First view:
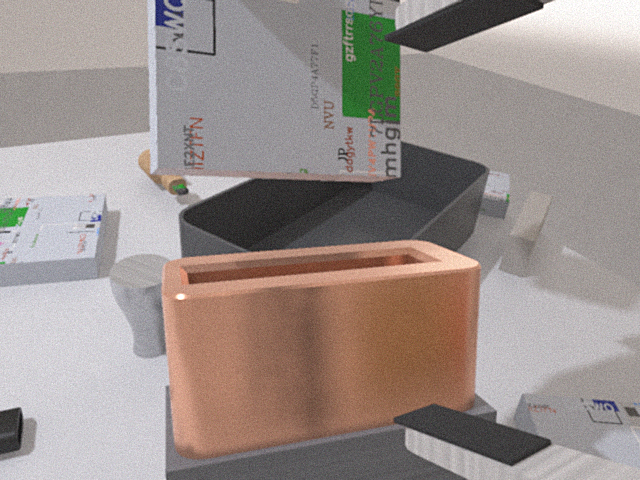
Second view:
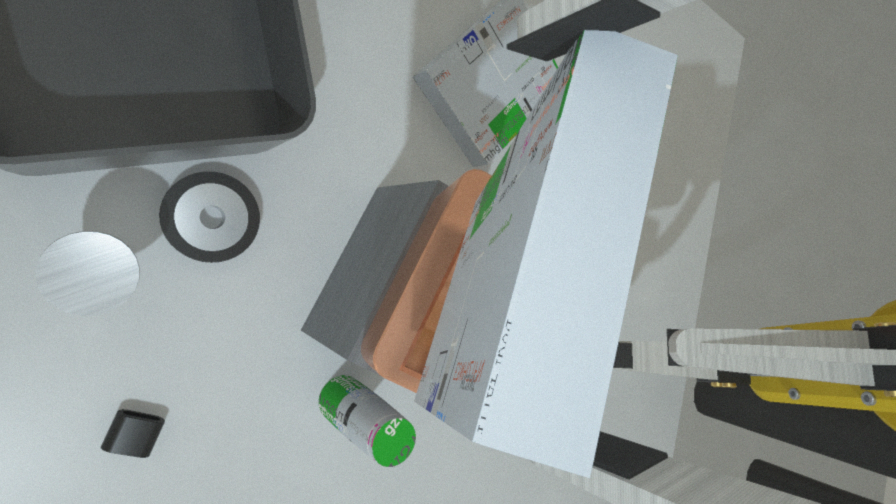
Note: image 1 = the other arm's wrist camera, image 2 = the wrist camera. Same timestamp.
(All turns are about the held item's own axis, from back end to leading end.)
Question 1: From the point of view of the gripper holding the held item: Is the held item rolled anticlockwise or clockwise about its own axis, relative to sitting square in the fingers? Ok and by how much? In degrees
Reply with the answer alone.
20.8° clockwise
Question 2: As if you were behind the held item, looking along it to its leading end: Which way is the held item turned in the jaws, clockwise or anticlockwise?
Clockwise
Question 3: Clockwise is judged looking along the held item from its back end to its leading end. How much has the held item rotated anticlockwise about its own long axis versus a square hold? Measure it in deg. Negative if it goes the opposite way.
-20.8
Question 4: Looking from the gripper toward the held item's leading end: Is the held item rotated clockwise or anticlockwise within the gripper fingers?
Clockwise
